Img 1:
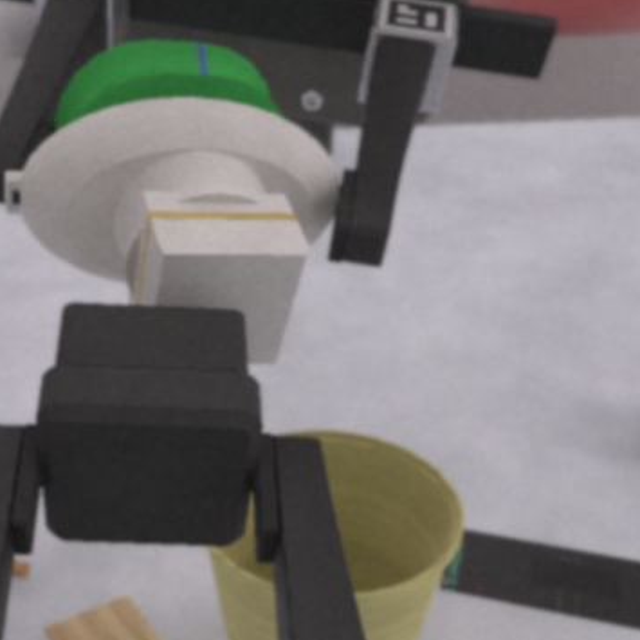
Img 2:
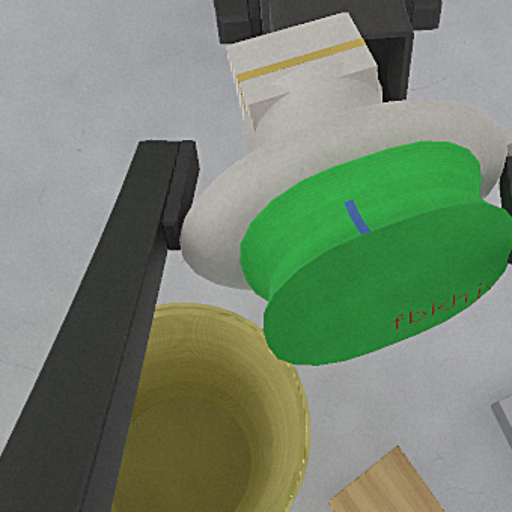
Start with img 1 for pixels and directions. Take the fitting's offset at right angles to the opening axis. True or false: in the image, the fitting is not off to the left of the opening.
True
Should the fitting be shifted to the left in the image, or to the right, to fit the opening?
It should be shifted to the left.
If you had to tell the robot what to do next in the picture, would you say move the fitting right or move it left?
I'd say move it left.
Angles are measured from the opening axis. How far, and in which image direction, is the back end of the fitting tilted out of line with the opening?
12° to the left
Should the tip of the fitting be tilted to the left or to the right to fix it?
The tip should be tilted to the left.
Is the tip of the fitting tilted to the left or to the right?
The tip is tilted to the right.
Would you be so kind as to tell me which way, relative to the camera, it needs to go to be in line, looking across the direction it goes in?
Away from the camera
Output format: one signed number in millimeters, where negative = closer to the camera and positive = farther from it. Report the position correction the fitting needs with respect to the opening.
8.5
